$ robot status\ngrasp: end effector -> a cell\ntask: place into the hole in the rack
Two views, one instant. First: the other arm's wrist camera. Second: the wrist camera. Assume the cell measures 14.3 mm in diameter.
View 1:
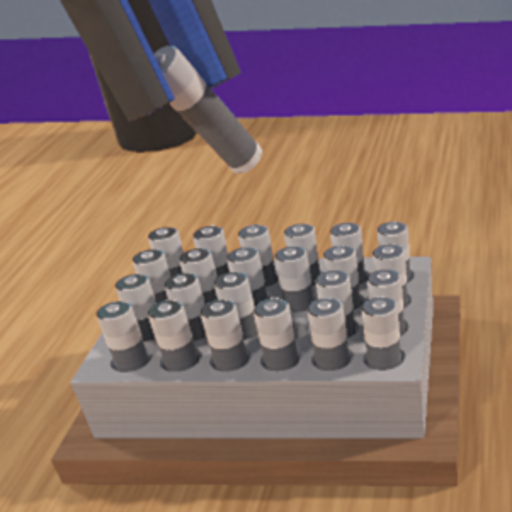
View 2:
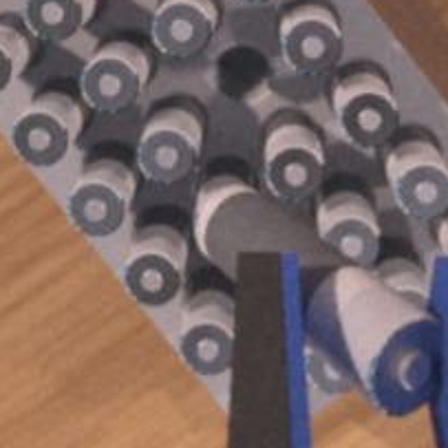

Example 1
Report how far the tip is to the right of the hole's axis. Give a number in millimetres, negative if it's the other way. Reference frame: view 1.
-4.5
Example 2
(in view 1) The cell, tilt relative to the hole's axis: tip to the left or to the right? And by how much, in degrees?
26 deg right
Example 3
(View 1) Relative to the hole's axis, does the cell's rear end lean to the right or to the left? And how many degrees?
26 deg left
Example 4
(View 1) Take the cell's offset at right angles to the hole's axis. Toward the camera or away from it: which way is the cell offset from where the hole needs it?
Away
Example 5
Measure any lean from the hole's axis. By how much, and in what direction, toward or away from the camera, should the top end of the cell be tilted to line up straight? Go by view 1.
18° away from the camera
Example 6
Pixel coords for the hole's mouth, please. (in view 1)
(290, 328)
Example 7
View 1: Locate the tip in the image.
(246, 159)
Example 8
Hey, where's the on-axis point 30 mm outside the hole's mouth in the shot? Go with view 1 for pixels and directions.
(279, 270)
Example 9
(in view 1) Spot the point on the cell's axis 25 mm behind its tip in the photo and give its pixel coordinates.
(206, 113)
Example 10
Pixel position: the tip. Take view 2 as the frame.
(230, 222)
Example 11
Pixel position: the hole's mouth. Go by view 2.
(241, 74)
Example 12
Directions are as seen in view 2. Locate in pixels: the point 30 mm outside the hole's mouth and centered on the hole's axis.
(238, 107)
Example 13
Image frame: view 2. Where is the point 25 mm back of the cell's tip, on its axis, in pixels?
(307, 283)
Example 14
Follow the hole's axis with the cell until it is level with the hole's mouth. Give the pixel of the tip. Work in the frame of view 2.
(241, 103)
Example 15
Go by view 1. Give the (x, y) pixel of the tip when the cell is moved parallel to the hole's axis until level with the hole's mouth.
(279, 322)
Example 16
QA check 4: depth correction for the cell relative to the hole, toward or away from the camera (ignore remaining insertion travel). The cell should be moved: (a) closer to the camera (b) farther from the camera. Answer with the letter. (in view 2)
a
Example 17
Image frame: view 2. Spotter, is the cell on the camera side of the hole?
No
